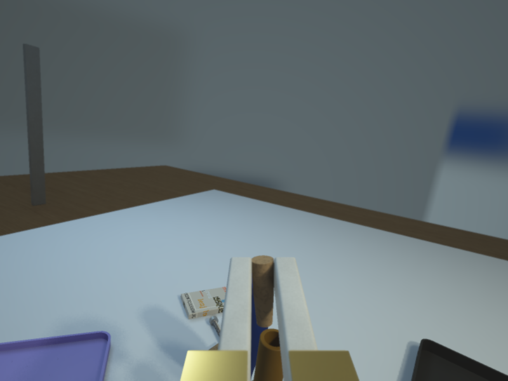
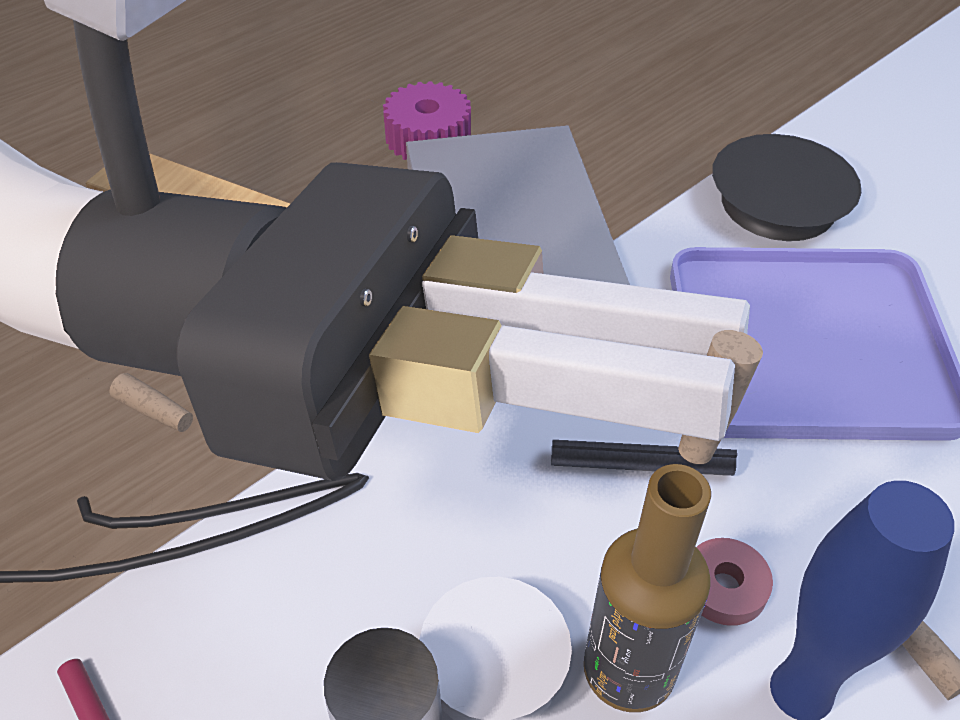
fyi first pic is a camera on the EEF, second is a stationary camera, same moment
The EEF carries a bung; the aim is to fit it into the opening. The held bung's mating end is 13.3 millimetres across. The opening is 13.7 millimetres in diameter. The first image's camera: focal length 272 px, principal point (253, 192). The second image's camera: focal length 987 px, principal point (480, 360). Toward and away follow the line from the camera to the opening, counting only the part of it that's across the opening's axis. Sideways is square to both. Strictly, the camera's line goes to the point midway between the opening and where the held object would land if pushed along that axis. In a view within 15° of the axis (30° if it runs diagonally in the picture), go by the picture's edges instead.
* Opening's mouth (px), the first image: (274, 338)
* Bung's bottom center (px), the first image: (264, 322)
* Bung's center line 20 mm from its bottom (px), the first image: (263, 293)
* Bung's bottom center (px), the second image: (695, 451)
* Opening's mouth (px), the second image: (679, 489)
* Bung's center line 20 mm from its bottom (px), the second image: (714, 404)
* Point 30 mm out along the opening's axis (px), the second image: (696, 429)
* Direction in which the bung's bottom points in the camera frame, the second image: [-0.13, 0.74, 0.66]
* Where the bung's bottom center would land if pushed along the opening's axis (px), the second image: (689, 470)
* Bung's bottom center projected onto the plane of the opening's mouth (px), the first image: (262, 335)

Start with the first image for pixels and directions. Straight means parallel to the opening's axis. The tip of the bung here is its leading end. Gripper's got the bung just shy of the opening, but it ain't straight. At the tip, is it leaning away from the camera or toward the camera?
Toward

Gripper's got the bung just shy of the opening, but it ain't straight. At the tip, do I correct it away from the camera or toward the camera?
Away

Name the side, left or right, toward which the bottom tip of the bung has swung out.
right

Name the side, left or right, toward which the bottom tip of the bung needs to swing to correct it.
left
